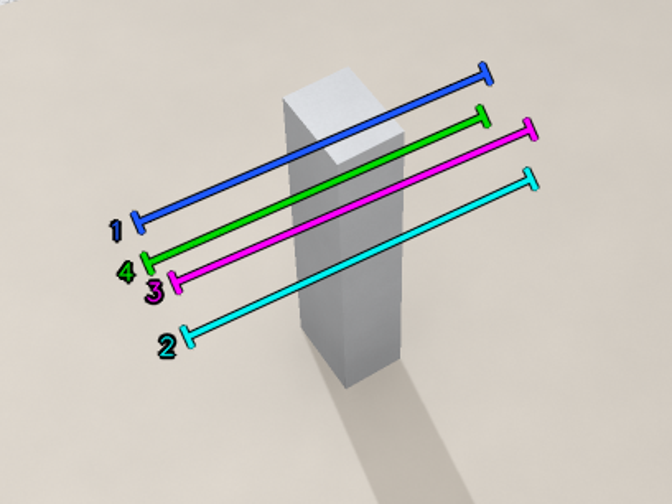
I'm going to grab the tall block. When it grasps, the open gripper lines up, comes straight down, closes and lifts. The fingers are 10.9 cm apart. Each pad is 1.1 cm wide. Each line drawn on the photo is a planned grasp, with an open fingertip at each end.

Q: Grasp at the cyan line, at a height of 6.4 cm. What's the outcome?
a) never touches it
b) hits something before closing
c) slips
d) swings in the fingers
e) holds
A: e
